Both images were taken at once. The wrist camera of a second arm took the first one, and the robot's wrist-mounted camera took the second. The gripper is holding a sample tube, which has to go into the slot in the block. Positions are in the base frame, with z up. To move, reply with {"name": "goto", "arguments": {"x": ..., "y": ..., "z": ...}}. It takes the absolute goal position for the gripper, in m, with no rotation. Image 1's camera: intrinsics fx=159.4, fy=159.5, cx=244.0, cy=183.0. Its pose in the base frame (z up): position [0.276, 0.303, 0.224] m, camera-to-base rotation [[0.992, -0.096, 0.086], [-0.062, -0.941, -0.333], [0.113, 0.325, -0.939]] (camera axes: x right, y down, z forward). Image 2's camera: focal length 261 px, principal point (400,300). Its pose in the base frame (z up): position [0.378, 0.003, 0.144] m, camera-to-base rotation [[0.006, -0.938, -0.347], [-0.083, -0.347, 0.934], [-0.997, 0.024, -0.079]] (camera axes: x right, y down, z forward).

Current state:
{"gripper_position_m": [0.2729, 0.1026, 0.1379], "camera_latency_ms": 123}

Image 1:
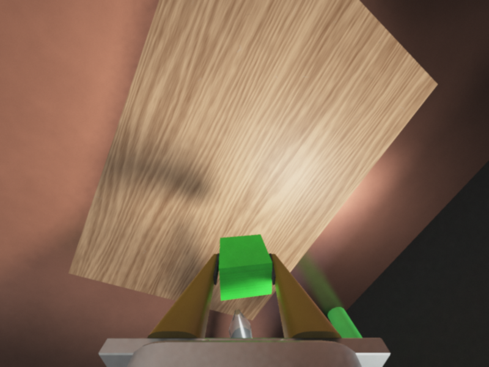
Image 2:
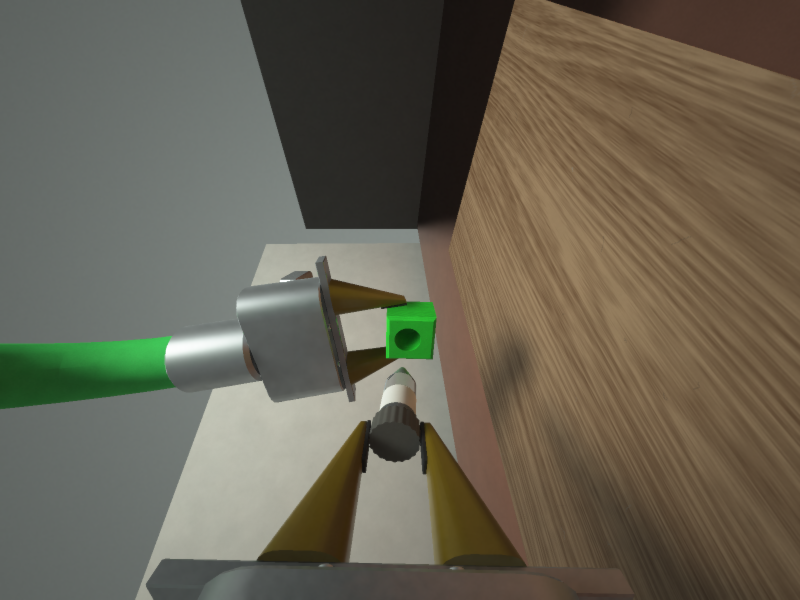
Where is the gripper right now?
[0.2729, 0.1026, 0.1379]

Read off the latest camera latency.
123 ms

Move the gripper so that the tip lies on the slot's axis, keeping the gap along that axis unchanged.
{"name": "goto", "arguments": {"x": 0.2797, "y": 0.1019, "z": 0.1340}}
